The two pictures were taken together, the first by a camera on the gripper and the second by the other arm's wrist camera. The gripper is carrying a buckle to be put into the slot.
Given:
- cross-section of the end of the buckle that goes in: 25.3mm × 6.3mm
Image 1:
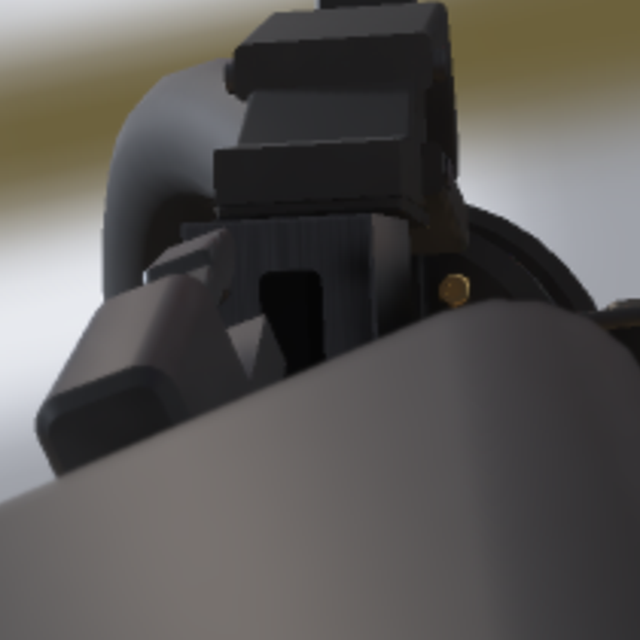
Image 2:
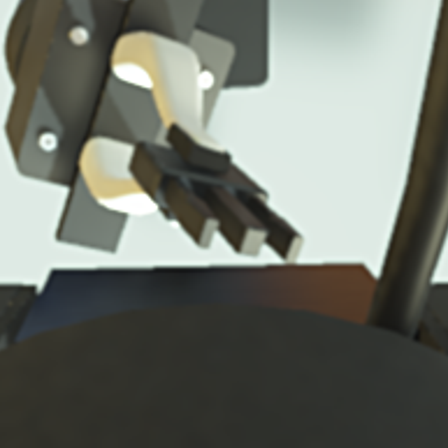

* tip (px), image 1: [243, 349]
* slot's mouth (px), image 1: [295, 385]
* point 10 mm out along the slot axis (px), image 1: [274, 392]
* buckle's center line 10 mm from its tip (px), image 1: [234, 386]
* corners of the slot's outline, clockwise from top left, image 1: [258, 271], [321, 268], [332, 500], [268, 502]
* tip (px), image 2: [253, 243]
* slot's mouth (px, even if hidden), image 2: [239, 321]
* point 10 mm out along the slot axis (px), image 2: [234, 298]
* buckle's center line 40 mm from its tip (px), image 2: [192, 177]
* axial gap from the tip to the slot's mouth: 34 mm
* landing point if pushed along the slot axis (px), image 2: [276, 302]
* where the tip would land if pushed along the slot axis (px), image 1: [318, 333]
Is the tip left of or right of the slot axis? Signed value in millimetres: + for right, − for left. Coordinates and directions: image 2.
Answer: 6
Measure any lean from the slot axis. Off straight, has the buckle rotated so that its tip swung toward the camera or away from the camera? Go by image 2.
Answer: Away from the camera
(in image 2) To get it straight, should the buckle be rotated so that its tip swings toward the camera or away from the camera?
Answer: Toward the camera
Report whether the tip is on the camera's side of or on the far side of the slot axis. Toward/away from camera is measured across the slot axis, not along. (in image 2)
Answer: camera's side
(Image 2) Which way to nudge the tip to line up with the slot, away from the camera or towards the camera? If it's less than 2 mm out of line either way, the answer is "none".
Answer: none
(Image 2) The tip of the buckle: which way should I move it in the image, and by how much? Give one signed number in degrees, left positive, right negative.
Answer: 13°
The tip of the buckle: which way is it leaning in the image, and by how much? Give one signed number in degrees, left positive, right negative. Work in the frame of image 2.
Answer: -13°
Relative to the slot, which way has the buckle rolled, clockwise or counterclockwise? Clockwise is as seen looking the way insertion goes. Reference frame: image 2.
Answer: counterclockwise
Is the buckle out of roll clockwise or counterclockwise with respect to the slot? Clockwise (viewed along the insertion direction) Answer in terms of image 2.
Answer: counterclockwise
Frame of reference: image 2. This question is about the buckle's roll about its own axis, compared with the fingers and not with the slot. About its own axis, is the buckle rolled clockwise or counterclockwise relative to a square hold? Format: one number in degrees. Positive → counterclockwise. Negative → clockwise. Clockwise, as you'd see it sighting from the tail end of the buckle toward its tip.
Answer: -3
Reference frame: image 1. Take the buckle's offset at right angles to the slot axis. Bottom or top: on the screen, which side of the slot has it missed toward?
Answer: top
